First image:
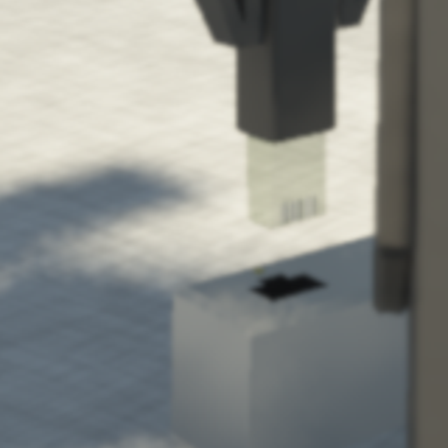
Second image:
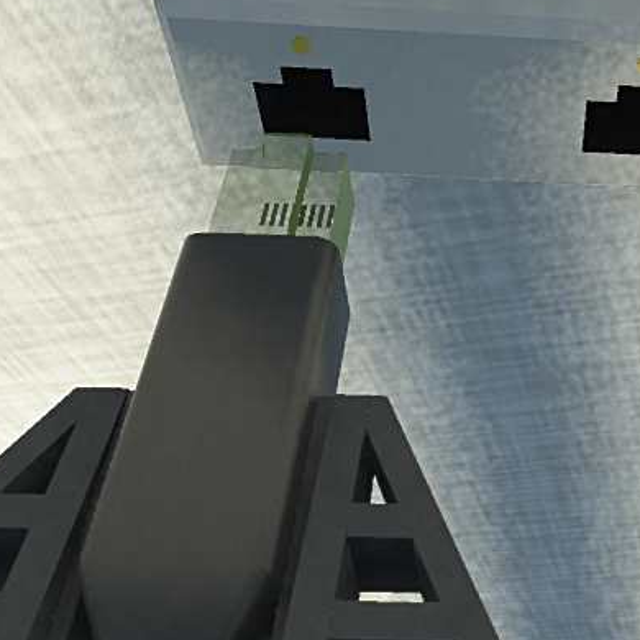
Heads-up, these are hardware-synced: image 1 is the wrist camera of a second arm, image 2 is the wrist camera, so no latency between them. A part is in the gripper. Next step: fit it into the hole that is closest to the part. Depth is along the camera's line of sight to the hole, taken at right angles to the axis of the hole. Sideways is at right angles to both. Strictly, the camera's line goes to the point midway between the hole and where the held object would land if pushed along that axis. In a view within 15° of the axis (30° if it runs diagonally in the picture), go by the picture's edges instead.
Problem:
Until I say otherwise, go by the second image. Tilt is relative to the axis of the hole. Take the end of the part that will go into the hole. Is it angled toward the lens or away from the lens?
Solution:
Away from the lens
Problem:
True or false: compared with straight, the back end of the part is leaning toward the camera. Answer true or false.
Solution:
true
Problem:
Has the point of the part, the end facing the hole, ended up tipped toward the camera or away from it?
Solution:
Away from it
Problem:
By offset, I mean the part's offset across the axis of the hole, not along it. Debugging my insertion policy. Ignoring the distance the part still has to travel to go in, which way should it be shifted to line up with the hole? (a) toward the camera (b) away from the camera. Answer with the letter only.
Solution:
b
